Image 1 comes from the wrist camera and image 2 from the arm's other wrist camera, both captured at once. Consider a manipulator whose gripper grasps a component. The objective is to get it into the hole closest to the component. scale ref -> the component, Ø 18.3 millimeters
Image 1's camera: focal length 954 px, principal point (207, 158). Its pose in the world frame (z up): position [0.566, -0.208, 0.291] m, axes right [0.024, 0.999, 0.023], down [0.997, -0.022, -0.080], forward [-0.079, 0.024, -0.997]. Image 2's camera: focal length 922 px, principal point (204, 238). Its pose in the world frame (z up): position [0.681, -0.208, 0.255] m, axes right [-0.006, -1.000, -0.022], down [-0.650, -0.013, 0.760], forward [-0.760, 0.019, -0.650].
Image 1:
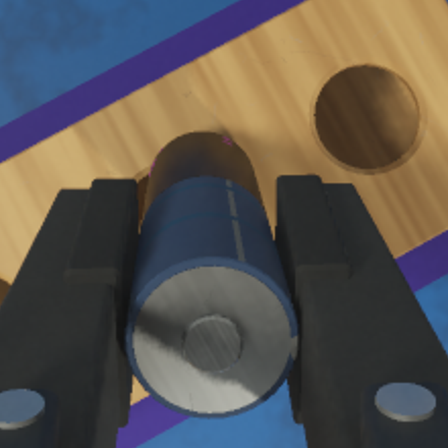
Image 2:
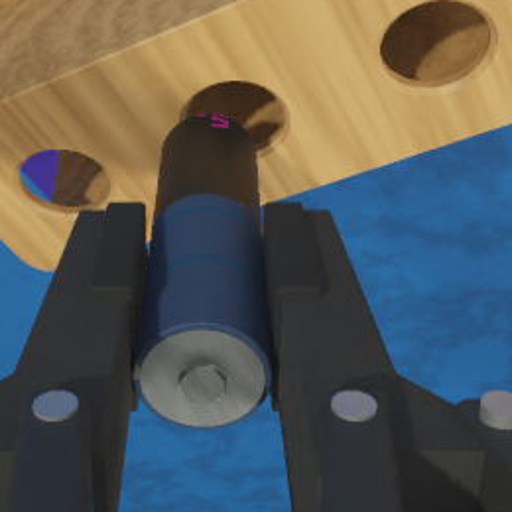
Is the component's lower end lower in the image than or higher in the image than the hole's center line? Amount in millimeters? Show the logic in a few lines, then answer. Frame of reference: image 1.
Leading end at (201, 183), hole at (174, 220)
Gap along the axis ≈ 2.6 mm
Pushed straight in, it lands at (201, 183)
Its miss has a component of 36.7 px toward the top of the picture
Scale that way ≈ 5.78 px/mm
Offset = 36.7 / 5.78 = 6.3 mm
Answer: 6.3 mm higher
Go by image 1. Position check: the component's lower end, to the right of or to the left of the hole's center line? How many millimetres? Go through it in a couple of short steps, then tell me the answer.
Leading end at (201, 183), hole at (174, 220)
Gap along the axis ≈ 2.6 mm
Pushed straight in, it lands at (201, 183)
Its miss has a component of 27.1 px to the right
Scale that way ≈ 5.78 px/mm
Offset = 27.1 / 5.78 = 4.7 mm
Answer: 4.7 mm right
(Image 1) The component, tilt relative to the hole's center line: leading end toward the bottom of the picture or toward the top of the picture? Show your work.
Leading end at (201, 183)
50 mm back along its center line: (208, 289)
If it were straight, that would be at (208, 160)
The difference has a component of 128.6 px toward the bottom of the picture
At about 8.42 px/mm, that's 128.6 / 8.42 = 15.3 mm
Its rear end leans asin(15.3 / 50) = 18° that way, so its leading end points toward the top of the picture
Answer: Up
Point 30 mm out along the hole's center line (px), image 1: (171, 217)
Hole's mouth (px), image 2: (234, 123)
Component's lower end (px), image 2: (208, 157)
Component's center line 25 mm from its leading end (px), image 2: (206, 224)
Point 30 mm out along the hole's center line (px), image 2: (234, 245)
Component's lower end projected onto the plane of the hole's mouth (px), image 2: (209, 147)
